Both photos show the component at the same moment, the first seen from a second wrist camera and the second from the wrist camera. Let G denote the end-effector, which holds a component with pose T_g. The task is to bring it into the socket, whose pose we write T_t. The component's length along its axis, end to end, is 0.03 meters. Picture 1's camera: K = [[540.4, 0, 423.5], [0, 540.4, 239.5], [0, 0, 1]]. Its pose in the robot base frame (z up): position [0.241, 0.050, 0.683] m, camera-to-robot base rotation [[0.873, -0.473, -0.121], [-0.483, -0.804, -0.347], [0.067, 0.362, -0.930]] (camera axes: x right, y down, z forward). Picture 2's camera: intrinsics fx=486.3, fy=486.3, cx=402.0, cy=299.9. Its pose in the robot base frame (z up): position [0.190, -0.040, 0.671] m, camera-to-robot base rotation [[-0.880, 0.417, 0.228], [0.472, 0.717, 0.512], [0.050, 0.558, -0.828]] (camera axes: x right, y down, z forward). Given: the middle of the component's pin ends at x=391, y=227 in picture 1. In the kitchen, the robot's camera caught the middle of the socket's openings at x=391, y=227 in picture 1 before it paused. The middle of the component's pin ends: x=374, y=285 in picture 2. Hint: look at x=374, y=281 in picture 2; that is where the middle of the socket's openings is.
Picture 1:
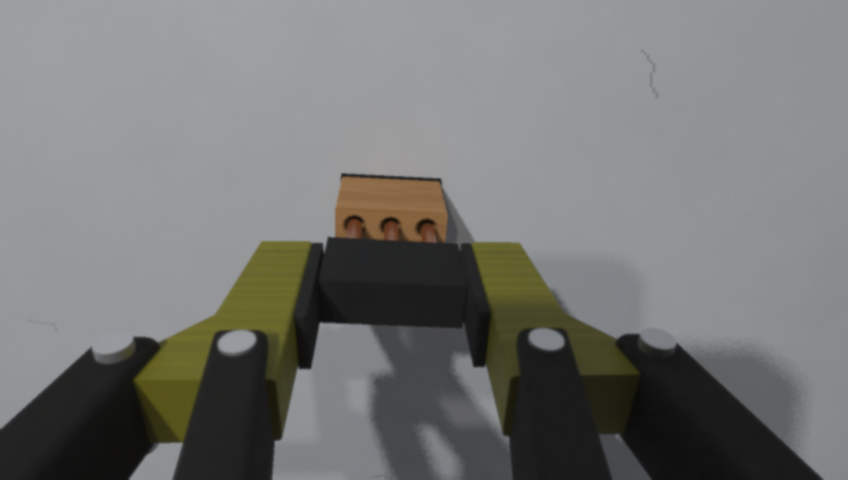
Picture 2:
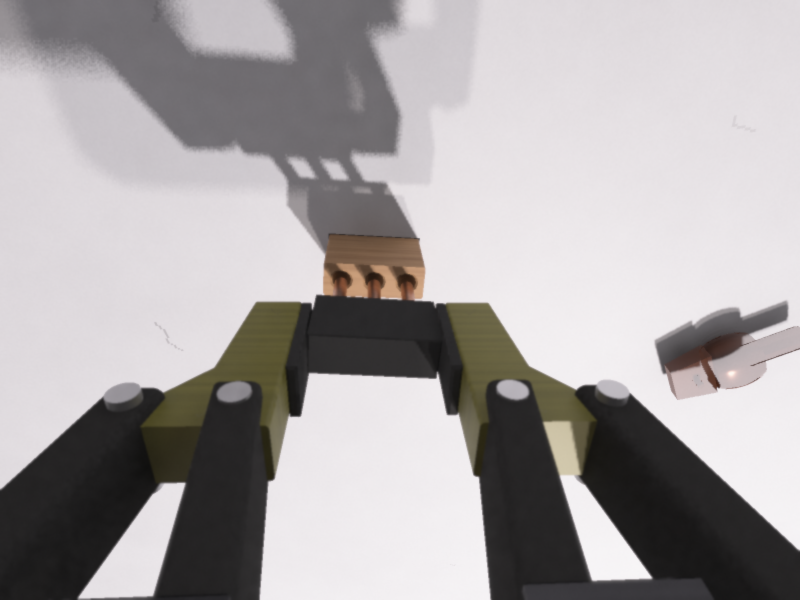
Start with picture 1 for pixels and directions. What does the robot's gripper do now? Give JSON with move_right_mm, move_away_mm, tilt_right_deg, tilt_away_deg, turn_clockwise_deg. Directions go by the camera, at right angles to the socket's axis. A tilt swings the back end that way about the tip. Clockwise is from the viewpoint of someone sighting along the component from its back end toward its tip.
{"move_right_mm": 0.0, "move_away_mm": 0.5, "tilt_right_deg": 0, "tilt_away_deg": 0, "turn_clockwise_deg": -1}

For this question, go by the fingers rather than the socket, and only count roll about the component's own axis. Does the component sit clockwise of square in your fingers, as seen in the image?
Yes
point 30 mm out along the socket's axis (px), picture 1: x=391, y=302
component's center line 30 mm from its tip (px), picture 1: x=393, y=303
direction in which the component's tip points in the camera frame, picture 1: [-0.07, -0.45, 0.89]
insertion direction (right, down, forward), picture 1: [-0.06, -0.45, 0.89]
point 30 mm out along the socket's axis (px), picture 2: x=375, y=351
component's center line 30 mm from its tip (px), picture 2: x=374, y=356
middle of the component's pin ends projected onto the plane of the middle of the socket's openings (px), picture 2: x=374, y=283
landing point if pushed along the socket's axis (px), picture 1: x=391, y=225
